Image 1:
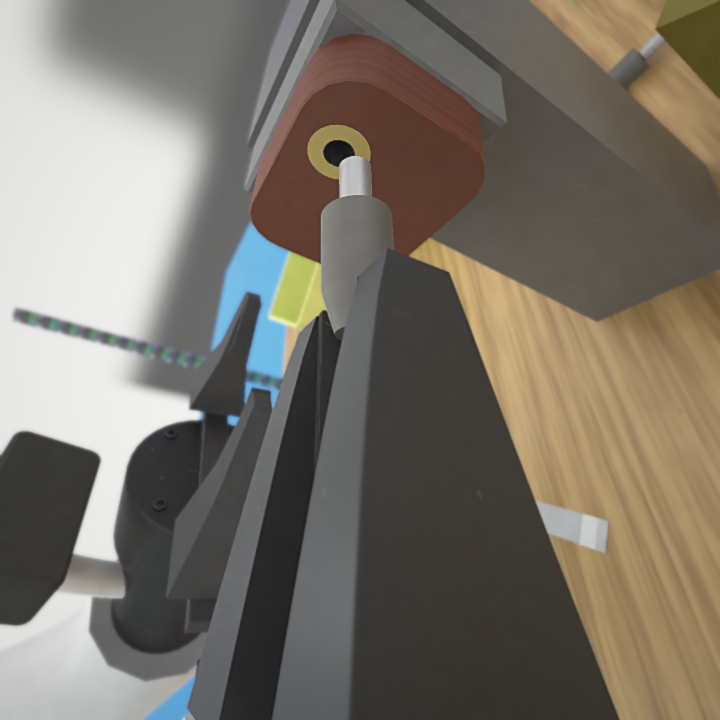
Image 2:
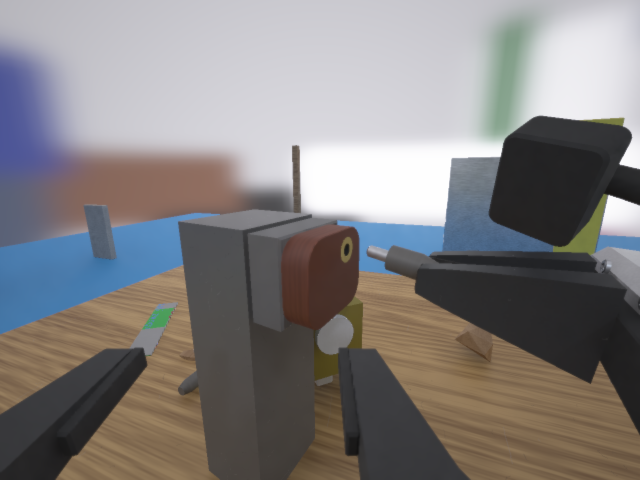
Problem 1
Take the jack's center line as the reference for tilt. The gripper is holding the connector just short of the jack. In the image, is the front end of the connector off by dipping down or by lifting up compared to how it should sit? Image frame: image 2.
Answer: up
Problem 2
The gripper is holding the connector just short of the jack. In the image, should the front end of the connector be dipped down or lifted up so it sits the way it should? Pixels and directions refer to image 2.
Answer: down
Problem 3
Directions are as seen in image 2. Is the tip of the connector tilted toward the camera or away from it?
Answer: away
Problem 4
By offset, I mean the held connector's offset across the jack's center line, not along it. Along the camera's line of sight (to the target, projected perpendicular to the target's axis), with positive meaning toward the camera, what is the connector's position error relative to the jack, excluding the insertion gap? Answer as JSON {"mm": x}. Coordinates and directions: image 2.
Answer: {"mm": -5.9}
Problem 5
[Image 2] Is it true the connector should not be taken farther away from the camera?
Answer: Yes
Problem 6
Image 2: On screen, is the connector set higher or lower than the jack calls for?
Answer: higher
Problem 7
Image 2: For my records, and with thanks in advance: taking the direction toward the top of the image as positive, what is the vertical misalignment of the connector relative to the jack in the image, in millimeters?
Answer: +1.1 mm
